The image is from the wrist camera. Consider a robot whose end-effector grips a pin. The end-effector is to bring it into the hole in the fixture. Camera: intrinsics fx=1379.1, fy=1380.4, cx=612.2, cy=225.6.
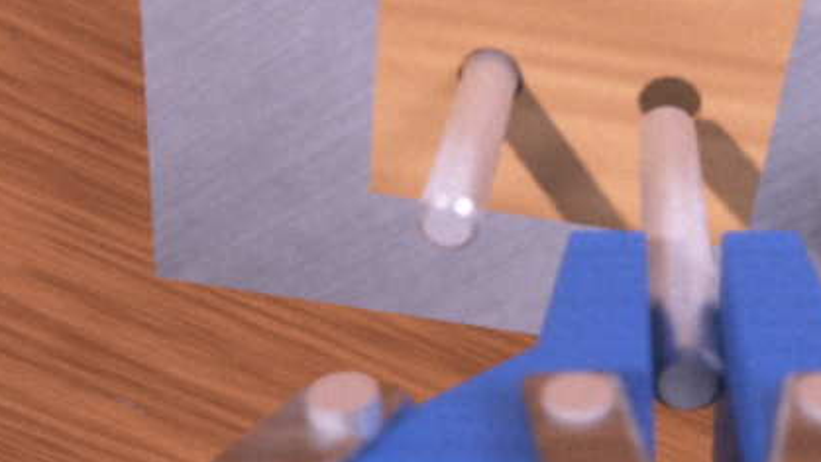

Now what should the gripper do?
Tilt the pin's back end 3° left and 6° away from the camera, pivoting on its tip. Shift the pin 1.4 mm away from the camera. Then push it straight in.
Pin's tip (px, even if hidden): (666, 129)
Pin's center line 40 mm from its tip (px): (682, 328)
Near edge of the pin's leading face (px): (667, 110)
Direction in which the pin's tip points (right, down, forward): [0.00, -0.48, 0.88]
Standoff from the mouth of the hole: 7.8 mm
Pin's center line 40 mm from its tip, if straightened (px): (652, 364)
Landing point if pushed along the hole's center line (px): (668, 95)
